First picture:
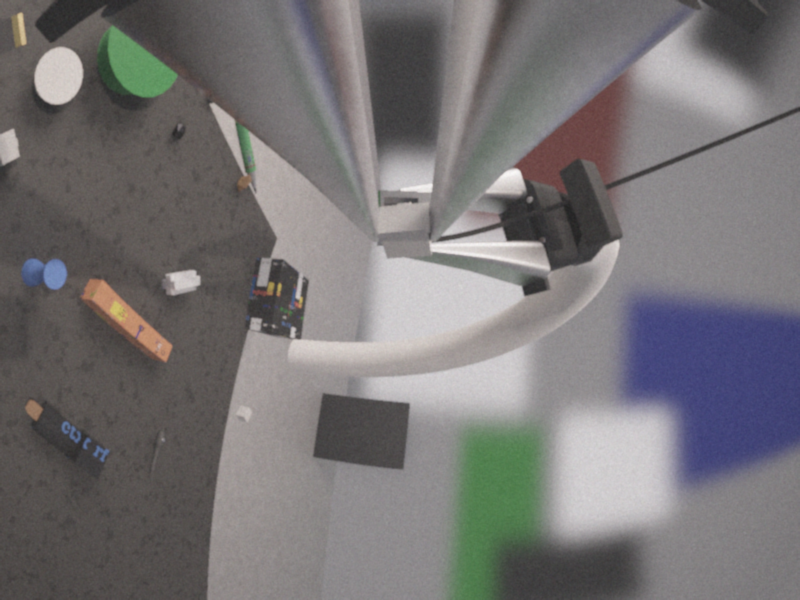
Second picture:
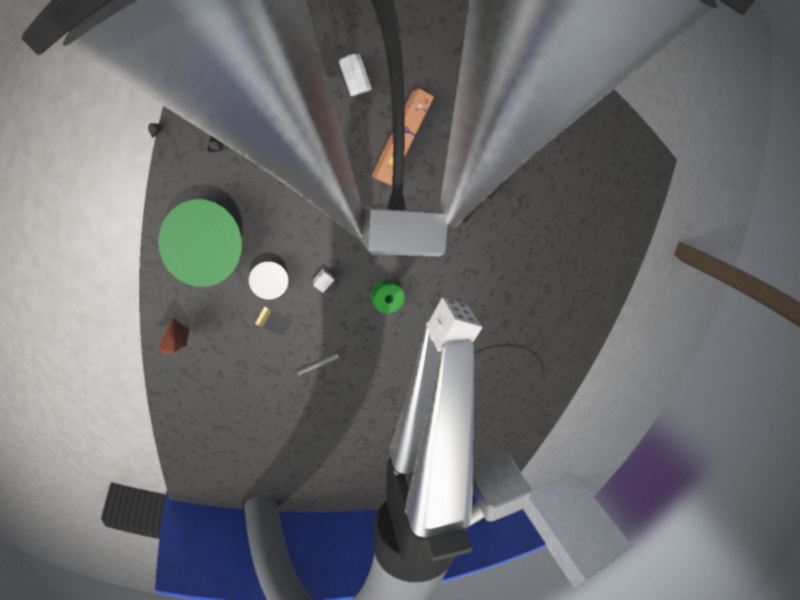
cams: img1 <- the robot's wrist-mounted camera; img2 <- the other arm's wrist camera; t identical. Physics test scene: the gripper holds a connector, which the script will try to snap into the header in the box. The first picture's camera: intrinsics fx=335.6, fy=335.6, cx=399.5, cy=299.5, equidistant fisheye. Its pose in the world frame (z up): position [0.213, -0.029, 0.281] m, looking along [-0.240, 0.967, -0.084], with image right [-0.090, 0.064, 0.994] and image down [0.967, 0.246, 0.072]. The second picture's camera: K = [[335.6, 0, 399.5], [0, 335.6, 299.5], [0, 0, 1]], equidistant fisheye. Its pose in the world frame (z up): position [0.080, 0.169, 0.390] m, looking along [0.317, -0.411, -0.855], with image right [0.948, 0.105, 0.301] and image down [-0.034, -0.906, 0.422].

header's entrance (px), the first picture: [401, 208]
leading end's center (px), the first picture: [409, 244]
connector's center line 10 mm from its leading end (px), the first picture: [406, 229]
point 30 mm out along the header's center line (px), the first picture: [406, 178]
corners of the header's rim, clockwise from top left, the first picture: [384, 196], [418, 197], [419, 221], [383, 220]
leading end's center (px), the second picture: [461, 311]
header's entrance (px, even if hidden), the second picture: [393, 248]
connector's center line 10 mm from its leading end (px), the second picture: [451, 329]
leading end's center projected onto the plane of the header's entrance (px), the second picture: [468, 251]
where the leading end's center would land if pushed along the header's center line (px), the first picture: [404, 265]
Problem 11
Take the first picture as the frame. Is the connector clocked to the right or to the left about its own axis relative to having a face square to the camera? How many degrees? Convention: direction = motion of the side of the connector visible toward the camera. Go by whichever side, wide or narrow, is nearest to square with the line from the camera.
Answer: 10.1 degrees left
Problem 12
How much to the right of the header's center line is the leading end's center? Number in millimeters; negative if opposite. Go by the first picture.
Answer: 7
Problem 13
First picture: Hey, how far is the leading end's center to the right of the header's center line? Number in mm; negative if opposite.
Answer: 7
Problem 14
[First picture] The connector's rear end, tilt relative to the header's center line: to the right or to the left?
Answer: left
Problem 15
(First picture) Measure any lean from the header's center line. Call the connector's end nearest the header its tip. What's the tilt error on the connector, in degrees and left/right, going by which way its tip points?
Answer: 15.6° right
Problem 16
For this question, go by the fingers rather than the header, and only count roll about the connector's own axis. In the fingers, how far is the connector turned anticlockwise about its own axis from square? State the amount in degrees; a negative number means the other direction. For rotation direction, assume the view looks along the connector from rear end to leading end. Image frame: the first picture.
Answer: -1.9
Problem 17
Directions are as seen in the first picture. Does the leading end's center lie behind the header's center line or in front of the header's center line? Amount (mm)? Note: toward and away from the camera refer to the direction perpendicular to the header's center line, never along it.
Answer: 32 mm in front
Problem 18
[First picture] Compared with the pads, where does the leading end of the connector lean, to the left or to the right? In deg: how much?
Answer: 8.2 degrees right
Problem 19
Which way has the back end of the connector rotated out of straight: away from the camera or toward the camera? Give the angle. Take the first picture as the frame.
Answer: Away from the camera, 15.4°
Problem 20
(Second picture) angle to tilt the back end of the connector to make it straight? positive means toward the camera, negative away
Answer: +6.9°
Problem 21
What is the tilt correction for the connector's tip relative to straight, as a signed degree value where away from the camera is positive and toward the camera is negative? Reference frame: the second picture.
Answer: +6.9°
